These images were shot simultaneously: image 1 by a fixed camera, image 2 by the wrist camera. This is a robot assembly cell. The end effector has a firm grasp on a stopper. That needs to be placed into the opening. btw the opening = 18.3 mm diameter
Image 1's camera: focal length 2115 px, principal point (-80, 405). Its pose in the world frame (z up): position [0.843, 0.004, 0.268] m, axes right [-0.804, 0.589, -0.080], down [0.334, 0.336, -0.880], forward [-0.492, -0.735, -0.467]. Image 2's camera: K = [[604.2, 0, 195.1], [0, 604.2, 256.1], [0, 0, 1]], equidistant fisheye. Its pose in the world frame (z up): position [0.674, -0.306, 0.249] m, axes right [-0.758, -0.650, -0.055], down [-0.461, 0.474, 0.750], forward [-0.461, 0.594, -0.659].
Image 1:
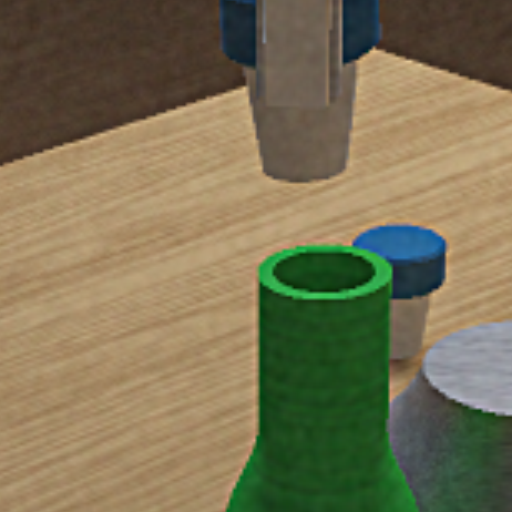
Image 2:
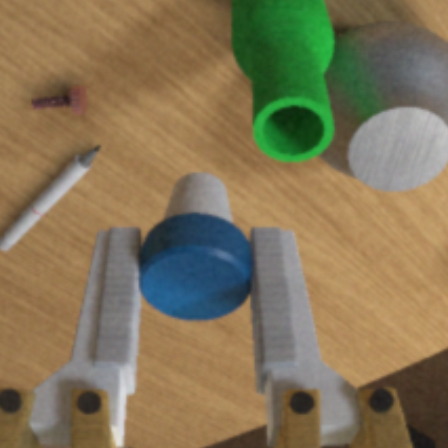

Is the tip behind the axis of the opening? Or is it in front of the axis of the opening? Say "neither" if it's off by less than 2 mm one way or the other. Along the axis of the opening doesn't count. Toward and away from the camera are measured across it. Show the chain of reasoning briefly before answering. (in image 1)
Image 1: tip at (304, 167), opening at (324, 271)
Image 2: tip at (199, 193), opening at (293, 131)
Let g be the gap along the axis, d the offset away from image 1's camera, and s the offset to the right in image 1
s ≈ -3.3 mm
In image 1 it looks 16.9 mm out along the axis: 0.91 g + 0.42 d = 16.9
In image 2 it looks -25.2 mm across the axis (right is positive): 0.99 d - 0.13 s = -25.2
Solving: g = 30.5 mm, d = -25.9 mm
Answer: In front

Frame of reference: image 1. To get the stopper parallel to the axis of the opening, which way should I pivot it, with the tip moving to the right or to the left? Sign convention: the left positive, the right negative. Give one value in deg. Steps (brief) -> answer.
Tip at (304, 167)
10 mm back along its center line: (302, 108)
If it were straight, that would be at (305, 109)
The difference has a component of 2.5 px to the left
At about 6.34 px/mm, that's 2.5 / 6.34 = 0.4 mm
Its rear end leans asin(0.4 / 10) = 2° that way, so its tip points to the right
Answer: 2

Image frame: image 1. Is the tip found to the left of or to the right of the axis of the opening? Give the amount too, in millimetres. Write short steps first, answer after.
Tip at (304, 167), opening at (324, 271)
Gap along the axis ≈ 30.5 mm
Pushed straight in, it lands at (304, 335)
Its miss has a component of 19.5 px to the left
Scale that way ≈ 5.83 px/mm
Offset = 19.5 / 5.83 = 3.3 mm
Answer: 3.3 mm left

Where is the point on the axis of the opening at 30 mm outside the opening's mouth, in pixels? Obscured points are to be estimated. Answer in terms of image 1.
(325, 113)

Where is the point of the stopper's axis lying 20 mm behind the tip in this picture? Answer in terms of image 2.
(196, 249)

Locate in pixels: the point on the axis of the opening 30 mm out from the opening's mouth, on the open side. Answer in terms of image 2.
(301, 201)

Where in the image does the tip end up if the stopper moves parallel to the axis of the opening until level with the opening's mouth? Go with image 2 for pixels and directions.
(204, 122)

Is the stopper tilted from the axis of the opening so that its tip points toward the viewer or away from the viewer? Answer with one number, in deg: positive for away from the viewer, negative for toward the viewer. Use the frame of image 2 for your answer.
2

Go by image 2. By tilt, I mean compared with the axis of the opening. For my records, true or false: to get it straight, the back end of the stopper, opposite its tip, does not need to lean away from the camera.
False

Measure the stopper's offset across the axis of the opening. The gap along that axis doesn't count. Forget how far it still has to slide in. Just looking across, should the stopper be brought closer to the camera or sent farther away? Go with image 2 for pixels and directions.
farther away

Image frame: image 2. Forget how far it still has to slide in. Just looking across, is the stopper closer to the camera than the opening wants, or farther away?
closer
